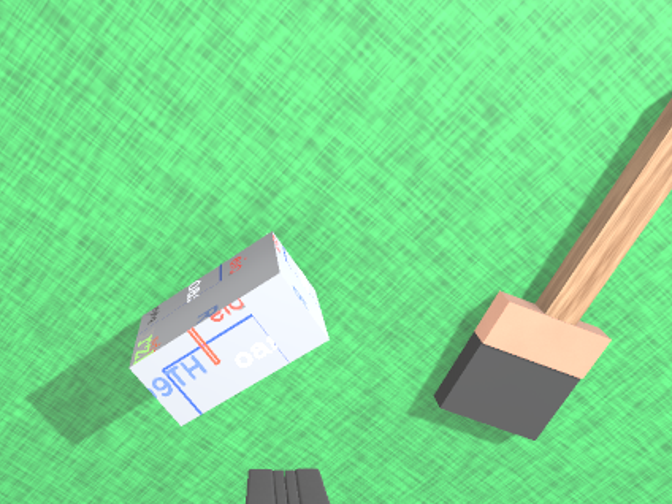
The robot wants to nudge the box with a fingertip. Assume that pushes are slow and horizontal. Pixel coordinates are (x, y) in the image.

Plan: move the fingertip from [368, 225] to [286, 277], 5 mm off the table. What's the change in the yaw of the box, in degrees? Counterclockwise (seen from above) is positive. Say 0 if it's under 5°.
0
